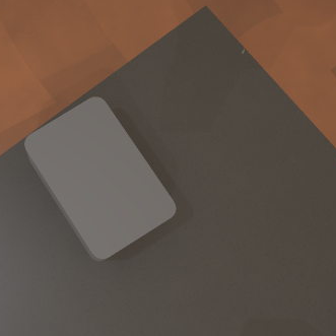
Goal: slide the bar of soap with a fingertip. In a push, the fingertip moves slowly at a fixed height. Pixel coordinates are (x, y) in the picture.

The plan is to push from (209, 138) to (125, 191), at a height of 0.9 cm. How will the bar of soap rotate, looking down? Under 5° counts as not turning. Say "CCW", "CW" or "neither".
CW
